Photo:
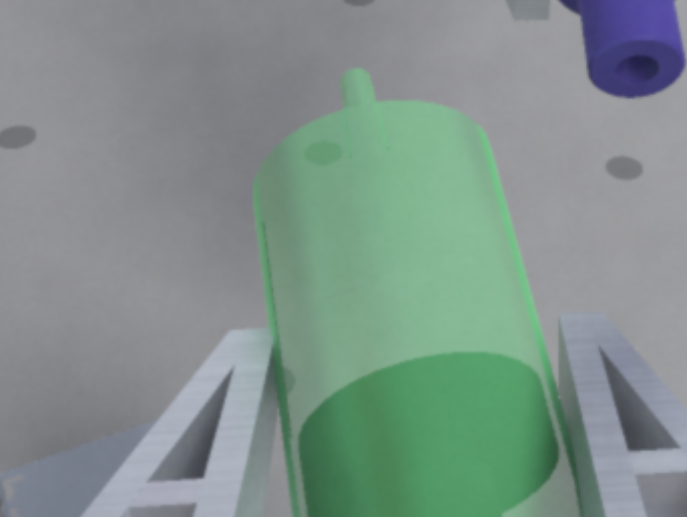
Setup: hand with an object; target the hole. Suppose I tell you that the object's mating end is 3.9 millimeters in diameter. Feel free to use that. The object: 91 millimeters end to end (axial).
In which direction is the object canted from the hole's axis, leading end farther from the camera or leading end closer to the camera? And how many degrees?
0°
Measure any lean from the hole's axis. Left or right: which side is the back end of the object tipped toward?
Right
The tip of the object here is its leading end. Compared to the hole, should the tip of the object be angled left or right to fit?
Right.
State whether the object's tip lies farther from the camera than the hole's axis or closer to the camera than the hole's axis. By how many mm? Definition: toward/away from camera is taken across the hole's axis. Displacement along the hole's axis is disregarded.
Closer, 3.0 mm
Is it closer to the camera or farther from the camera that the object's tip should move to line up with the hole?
Farther
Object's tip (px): [354, 78]
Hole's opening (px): [637, 69]
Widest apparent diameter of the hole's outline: 45 px
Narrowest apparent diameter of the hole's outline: 28 px
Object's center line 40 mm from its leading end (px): [425, 433]
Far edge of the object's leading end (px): [356, 87]
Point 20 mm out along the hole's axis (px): [662, 228]
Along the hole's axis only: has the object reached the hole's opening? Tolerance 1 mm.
Yes
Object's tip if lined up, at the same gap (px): [637, 74]
